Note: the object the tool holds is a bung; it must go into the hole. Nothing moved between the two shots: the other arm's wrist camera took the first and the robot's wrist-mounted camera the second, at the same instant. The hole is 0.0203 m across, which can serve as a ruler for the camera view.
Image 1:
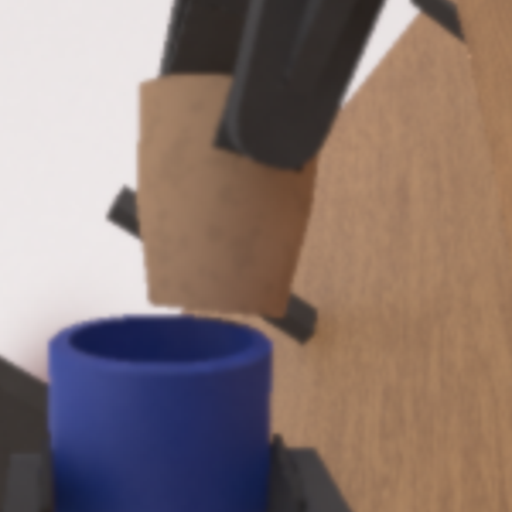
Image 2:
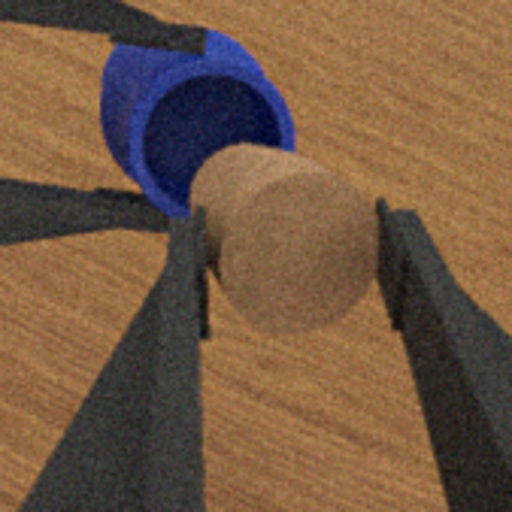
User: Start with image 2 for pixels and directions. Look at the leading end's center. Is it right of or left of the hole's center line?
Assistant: right
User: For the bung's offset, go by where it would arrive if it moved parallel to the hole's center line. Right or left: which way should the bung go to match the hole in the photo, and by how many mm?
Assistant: Left, 3.9 mm
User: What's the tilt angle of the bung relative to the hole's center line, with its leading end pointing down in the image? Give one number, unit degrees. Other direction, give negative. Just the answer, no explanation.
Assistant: -6.7
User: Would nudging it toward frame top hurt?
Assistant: No
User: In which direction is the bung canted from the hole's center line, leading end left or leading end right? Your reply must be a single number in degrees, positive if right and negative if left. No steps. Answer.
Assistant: -9.5
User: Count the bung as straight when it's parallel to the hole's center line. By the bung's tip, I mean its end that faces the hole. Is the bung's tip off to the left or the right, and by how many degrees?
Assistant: The left, 9.5°
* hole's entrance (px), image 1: x=160, y=338
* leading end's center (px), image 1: x=215, y=310
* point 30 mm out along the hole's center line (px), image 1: x=160, y=59
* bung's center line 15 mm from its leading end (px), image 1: x=225, y=178
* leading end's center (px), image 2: x=241, y=196
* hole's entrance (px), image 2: x=212, y=144
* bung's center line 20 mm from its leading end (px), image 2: x=289, y=242
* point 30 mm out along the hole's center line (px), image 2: x=241, y=179
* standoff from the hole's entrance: 1.9 mm
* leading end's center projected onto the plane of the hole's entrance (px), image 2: x=239, y=193
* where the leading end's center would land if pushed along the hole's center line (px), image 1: x=215, y=326
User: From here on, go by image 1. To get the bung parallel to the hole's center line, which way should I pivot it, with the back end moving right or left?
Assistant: left
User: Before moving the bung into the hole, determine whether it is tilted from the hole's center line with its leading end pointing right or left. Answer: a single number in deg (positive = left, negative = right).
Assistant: 3.9
